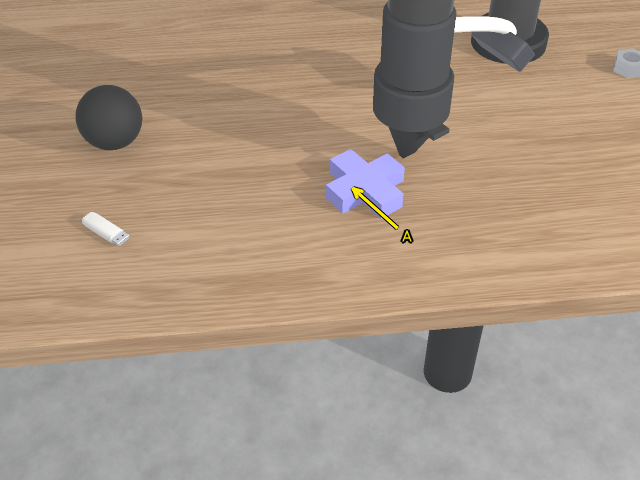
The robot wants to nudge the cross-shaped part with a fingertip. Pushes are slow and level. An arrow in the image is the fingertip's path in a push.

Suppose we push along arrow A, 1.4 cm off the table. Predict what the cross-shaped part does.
It slides, and turns clockwise by about 15° (seen from above).

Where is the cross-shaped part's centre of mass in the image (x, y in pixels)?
[365, 182]
